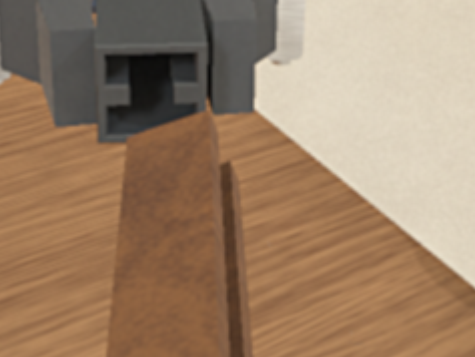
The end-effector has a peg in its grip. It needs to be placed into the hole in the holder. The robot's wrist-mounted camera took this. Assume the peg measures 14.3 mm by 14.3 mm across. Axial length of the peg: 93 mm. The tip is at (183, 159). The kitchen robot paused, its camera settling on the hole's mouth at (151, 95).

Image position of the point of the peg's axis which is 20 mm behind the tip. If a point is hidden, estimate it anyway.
(183, 229)
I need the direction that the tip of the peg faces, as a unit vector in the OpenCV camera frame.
[-0.04, -0.41, 0.91]
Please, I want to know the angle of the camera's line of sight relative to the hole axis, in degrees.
28
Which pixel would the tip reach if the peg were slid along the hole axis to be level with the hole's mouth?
(178, 104)
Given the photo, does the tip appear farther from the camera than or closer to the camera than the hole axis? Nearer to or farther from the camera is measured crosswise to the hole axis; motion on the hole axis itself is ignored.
farther
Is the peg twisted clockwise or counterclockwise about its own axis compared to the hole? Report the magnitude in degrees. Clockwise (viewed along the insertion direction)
21° counterclockwise
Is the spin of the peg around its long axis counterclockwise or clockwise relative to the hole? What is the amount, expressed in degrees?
21° counterclockwise
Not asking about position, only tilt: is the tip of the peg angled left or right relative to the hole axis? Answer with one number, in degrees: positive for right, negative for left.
3
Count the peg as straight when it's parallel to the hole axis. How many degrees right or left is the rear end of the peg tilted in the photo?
3° left.
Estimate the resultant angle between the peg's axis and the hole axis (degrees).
3
